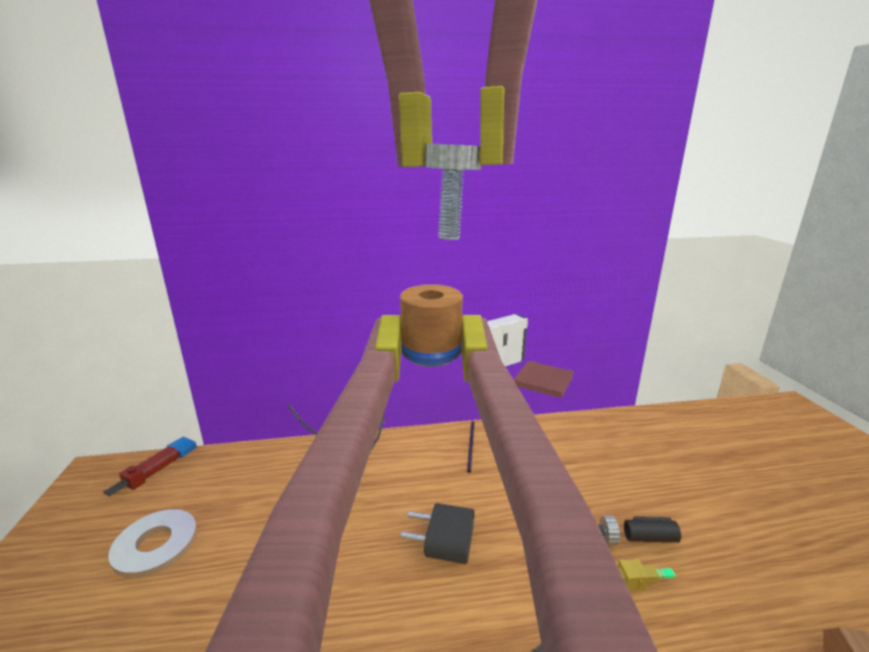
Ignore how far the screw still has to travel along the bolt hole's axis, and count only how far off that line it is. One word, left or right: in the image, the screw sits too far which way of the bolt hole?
right
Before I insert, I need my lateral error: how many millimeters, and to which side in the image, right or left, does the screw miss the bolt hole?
6.0 mm, right
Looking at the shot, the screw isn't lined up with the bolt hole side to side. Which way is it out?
Right
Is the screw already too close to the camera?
No
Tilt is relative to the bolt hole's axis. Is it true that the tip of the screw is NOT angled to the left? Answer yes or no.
no
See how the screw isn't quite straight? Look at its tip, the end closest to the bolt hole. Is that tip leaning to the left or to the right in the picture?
Left
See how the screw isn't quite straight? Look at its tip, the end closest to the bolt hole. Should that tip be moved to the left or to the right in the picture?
Right
